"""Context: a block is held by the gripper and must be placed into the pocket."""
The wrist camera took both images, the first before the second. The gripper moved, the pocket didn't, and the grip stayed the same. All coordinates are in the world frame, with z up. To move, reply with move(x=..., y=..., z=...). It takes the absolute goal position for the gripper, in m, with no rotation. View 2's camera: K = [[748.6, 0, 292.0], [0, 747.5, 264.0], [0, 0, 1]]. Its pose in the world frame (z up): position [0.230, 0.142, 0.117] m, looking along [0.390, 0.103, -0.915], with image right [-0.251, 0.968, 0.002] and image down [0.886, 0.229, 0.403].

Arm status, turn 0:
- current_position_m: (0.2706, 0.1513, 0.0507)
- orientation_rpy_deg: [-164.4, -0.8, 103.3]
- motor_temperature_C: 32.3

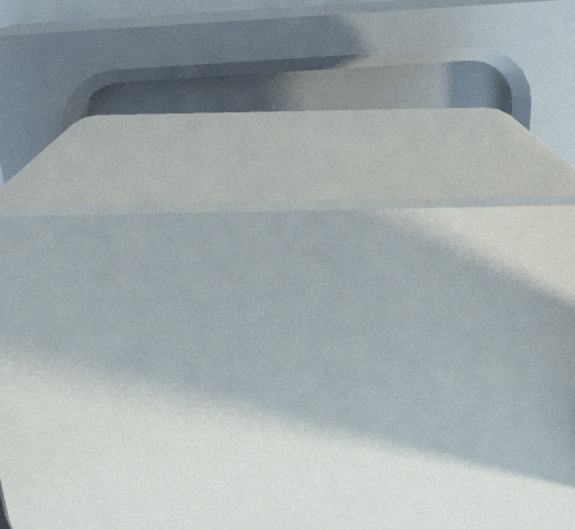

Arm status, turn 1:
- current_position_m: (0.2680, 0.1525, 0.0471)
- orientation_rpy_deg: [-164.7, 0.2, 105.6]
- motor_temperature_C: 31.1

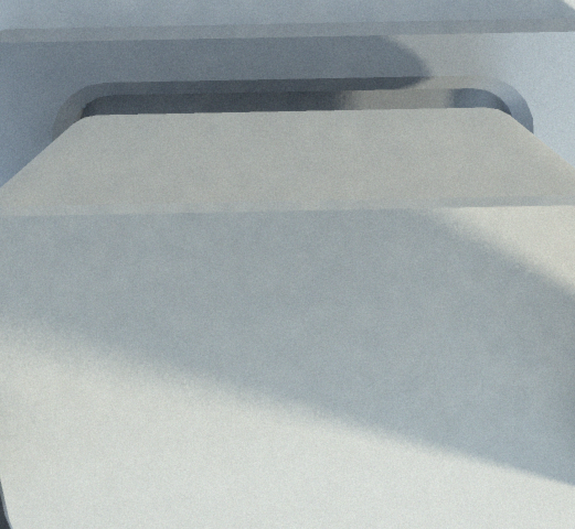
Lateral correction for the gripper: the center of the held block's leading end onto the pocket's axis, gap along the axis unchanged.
move(x=0.2681, y=0.1526, z=0.0471)
